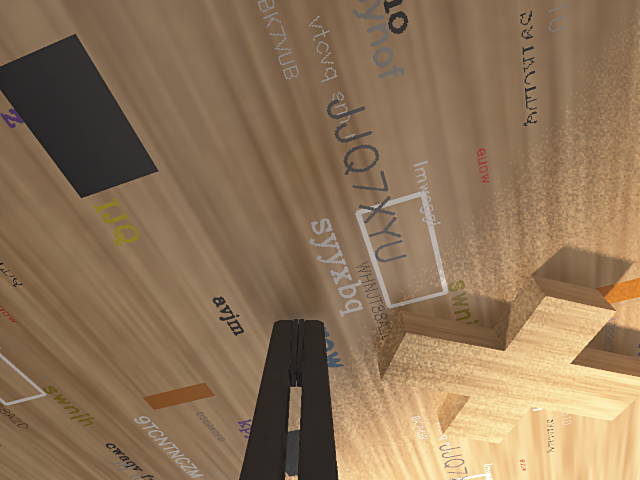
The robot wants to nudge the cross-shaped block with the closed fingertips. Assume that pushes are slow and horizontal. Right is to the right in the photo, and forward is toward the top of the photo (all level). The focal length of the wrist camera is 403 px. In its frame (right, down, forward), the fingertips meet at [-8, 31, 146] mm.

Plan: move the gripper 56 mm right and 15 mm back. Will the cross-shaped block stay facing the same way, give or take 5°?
Yes

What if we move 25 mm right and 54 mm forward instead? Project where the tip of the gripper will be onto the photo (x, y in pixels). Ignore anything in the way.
[381, 190]

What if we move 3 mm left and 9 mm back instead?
[291, 343]
